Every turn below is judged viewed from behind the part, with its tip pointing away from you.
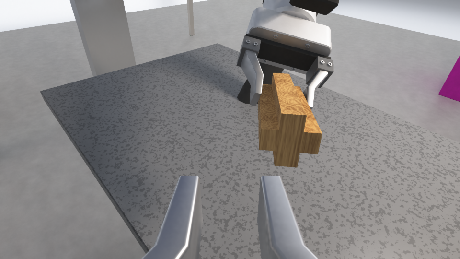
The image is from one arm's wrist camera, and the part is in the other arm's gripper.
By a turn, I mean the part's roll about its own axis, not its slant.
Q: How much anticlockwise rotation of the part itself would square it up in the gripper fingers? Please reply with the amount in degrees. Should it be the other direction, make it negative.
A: 12

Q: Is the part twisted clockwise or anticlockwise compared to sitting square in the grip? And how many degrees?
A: 12° clockwise
